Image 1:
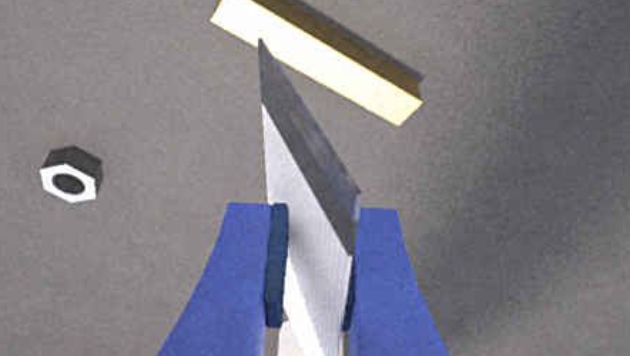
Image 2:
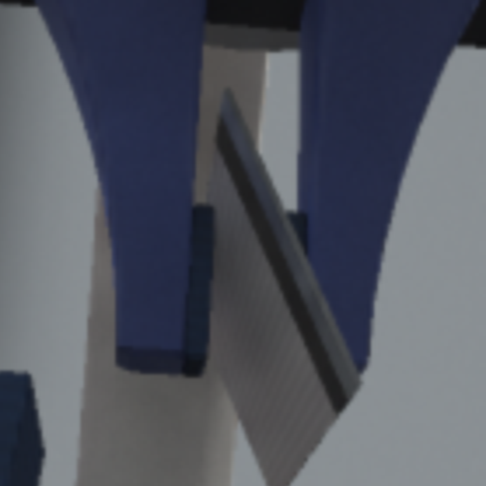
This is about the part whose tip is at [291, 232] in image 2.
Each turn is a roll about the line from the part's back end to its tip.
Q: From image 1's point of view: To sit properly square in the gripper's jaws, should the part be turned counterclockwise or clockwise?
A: clockwise
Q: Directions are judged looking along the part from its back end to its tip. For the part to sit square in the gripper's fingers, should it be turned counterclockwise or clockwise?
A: counterclockwise
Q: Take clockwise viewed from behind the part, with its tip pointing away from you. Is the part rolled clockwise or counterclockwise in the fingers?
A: clockwise
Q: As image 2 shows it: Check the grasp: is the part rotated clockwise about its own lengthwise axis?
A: no
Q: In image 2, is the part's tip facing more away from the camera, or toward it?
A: toward
